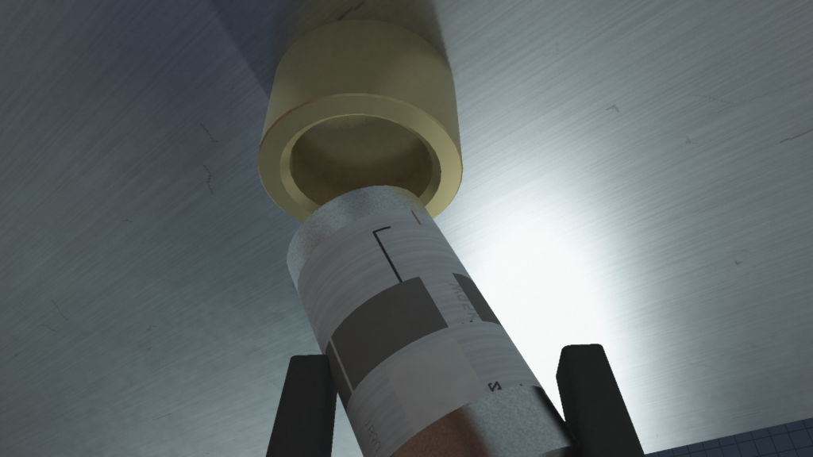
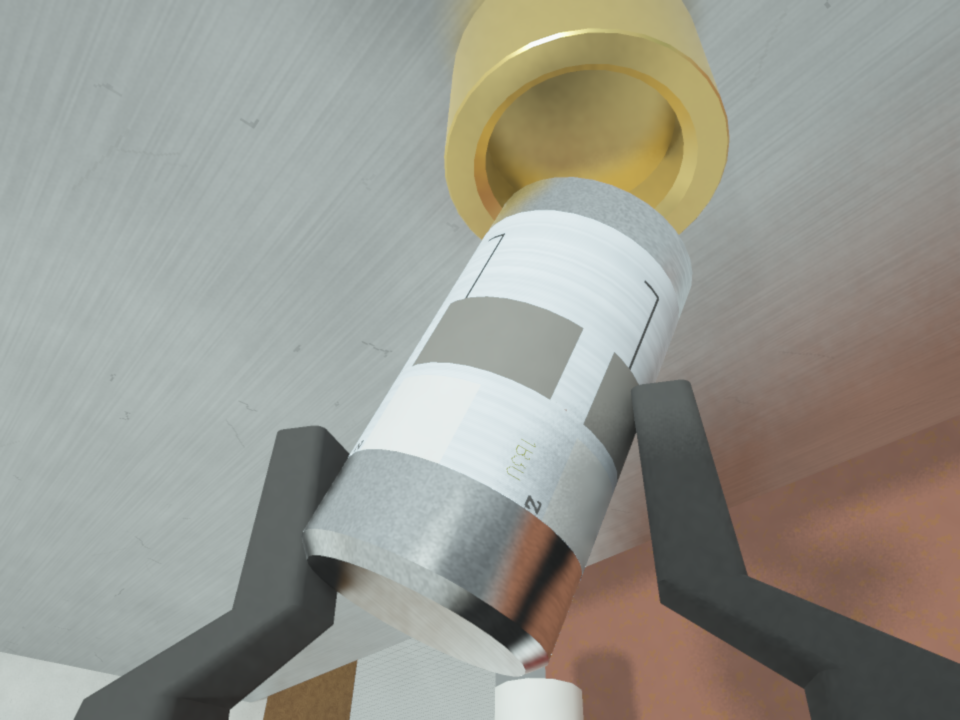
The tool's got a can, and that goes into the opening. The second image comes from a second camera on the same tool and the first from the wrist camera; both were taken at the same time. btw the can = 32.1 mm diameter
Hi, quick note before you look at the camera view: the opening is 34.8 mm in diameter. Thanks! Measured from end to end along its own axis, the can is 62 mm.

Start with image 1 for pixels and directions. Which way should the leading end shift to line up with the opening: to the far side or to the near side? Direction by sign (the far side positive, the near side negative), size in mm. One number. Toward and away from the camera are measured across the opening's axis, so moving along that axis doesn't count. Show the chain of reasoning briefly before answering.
Image 1: leading end at (356, 235), opening at (361, 176)
Image 2: leading end at (594, 251), opening at (583, 170)
Let g be the gap along the axis, d the offset away from image 1's camera, and s the offset to the right in image 1
s ≈ -0.4 mm
In image 1 it looks 13.0 mm out along the axis: 0.72 g + 0.69 d = 13.0
In image 2 it looks 12.7 mm out along the axis: 0.58 g - 0.81 d - 0.1 s = 12.7
Solving: g = 19.6 mm, d = -1.6 mm
=> +1.6
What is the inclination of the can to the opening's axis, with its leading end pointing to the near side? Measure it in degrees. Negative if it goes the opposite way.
-5
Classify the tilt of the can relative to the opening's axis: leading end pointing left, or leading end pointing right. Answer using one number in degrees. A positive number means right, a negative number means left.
-24
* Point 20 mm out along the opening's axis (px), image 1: (357, 242)
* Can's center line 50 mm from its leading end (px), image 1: (464, 444)
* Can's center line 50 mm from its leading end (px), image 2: (458, 526)
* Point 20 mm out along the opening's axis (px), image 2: (592, 245)
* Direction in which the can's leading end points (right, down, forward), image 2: [0.42, -0.76, 0.49]
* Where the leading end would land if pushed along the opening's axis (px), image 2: (585, 177)
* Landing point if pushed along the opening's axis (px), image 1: (359, 171)
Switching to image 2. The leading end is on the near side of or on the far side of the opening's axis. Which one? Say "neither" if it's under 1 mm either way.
Far side
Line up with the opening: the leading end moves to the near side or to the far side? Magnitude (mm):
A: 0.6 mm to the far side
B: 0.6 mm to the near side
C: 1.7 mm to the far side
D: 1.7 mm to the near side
D
